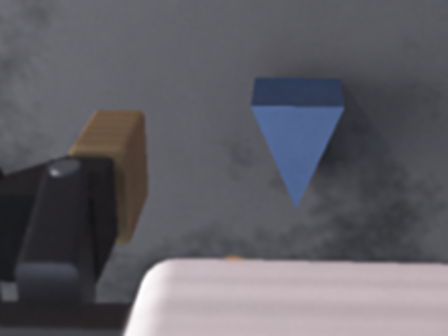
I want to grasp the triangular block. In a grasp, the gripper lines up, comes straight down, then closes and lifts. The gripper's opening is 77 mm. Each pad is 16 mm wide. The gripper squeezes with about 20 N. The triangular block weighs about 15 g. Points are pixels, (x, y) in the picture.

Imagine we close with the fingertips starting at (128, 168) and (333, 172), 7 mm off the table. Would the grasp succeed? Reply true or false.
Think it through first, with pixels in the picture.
Way in: clear.
The fingers overlap it by 20 mm from their tips.
Width at the pads: 6 mm
Once gripped, the pads press on it about 20° from head-on.
Weight: about 15 g
Center of mass: (297, 125), 20 mm horizontally from the middle of where it's gripped
The pads can hold that.
Answer: true
